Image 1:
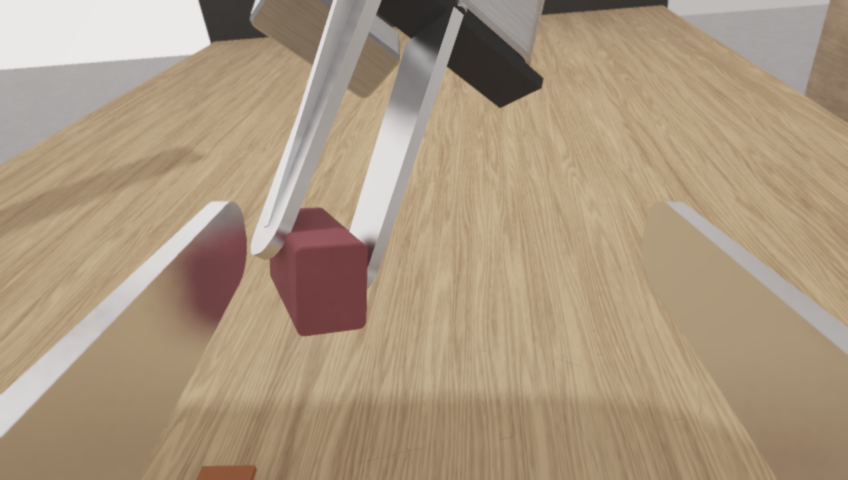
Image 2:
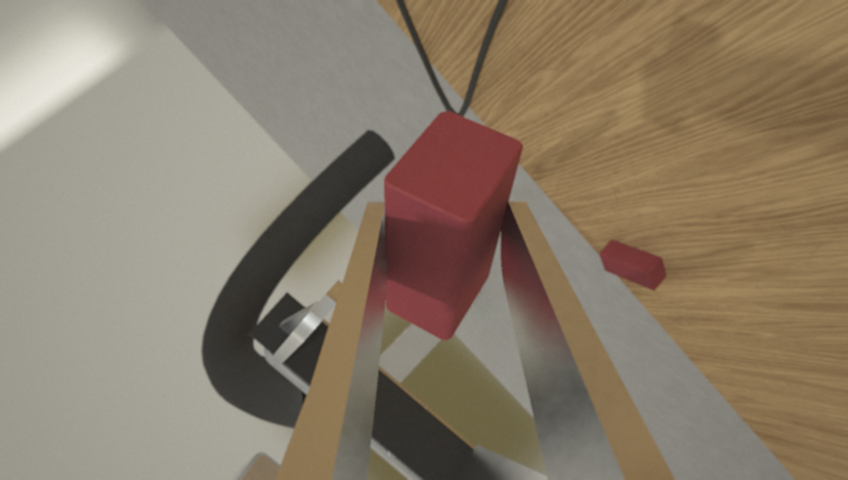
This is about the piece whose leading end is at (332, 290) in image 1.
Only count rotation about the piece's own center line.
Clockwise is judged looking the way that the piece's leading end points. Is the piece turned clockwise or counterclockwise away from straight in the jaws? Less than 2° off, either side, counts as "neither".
clockwise
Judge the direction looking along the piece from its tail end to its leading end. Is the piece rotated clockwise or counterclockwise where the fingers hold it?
clockwise
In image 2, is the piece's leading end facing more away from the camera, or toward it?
away
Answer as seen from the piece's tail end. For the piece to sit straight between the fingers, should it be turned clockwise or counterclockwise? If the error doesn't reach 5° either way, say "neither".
counterclockwise
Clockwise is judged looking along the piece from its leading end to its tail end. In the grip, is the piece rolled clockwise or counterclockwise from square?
counterclockwise
